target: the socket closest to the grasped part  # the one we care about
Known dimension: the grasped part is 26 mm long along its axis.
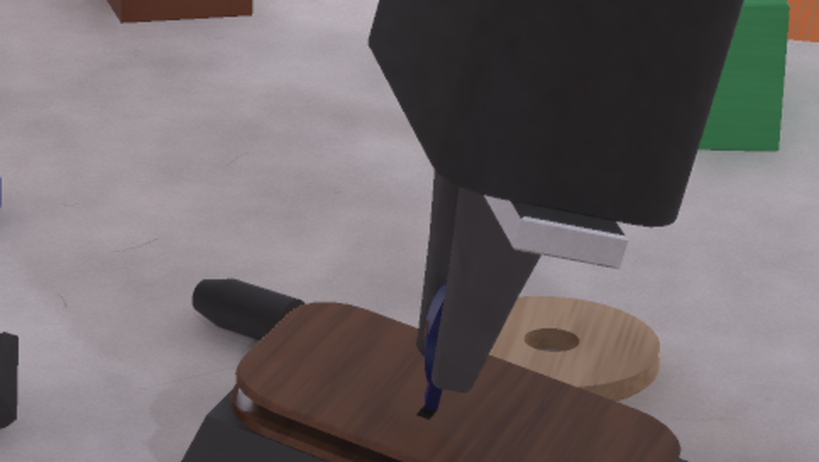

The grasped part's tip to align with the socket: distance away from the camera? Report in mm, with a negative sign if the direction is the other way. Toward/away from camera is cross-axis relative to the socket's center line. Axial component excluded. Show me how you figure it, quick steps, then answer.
Tip at (430, 403), socket at (426, 412)
Gap along the axis ≈ 3.6 mm
Pushed straight in, it lands at (426, 420)
Its miss has a component of 7.8 px toward the camera
Scale that way ≈ 2.6 px/mm
Offset = 7.8 / 2.6 = 3.0 mm
=> 3.0
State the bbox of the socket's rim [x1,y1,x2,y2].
[415, 404, 438, 420]
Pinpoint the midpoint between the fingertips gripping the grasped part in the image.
(442, 370)
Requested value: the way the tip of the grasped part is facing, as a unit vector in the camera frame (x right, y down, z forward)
[-0.21, 0.91, 0.35]
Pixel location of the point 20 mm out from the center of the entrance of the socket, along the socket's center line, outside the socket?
(449, 320)
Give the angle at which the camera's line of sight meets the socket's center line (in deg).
61 degrees
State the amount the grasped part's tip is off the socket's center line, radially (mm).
3.0 mm
